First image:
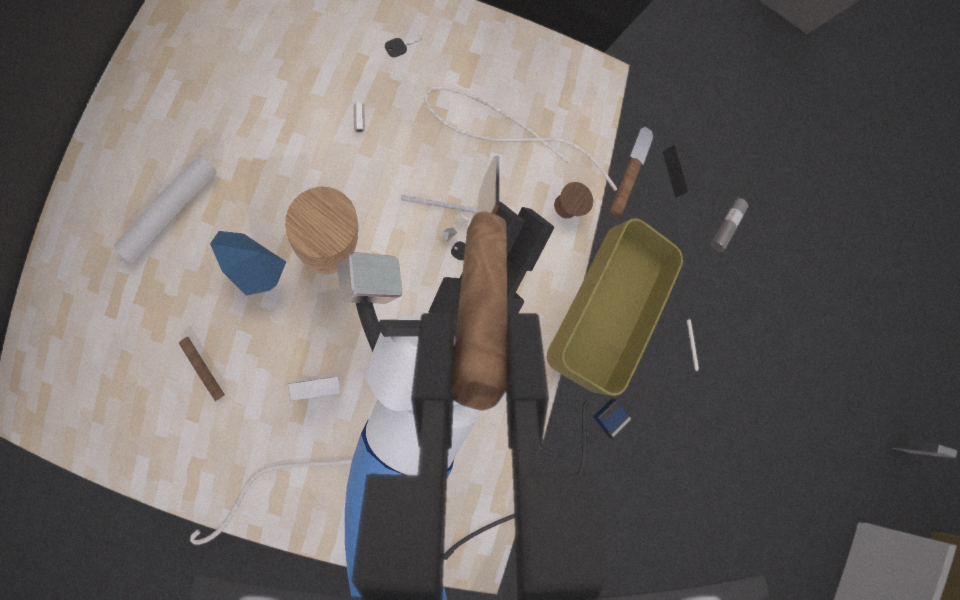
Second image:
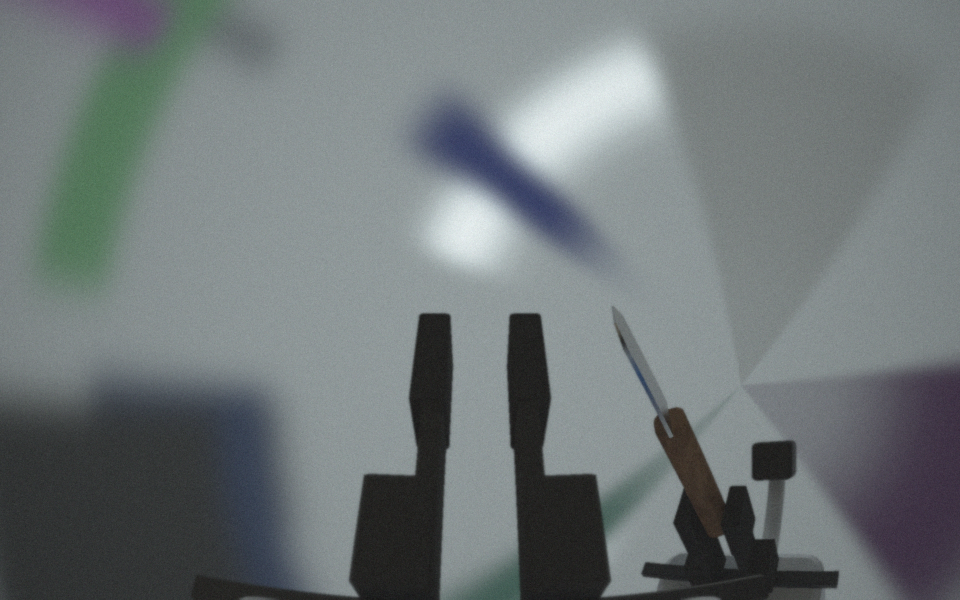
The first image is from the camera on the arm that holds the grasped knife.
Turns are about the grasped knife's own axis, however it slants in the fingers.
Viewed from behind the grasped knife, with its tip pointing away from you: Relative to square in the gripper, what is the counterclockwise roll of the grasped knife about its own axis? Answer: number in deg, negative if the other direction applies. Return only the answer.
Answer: -22
